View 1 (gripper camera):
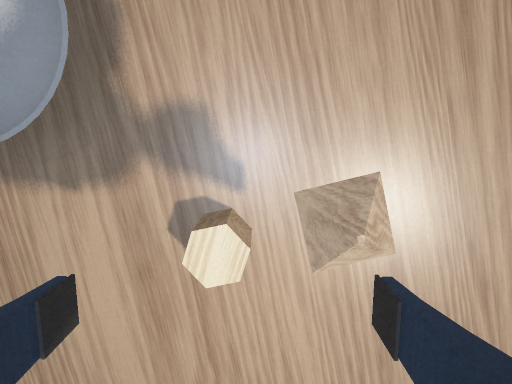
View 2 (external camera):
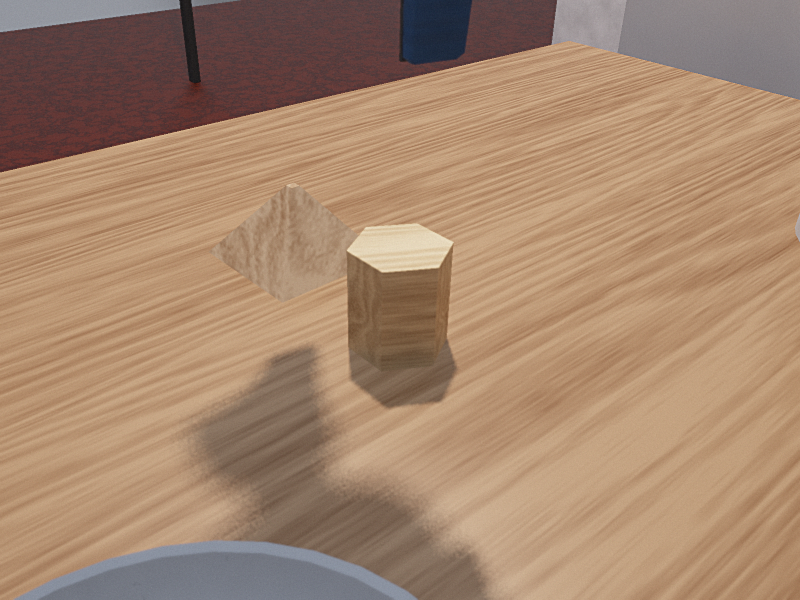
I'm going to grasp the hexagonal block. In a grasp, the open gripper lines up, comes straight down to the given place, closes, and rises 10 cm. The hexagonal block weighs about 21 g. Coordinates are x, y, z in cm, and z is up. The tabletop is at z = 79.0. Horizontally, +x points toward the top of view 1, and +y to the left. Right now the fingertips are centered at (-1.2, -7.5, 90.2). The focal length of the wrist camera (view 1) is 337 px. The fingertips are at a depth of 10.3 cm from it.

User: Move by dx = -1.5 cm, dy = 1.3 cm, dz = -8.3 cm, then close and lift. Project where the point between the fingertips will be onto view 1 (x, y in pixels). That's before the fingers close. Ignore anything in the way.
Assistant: (215, 252)

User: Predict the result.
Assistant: It's held firmly, and lifts cleanly.
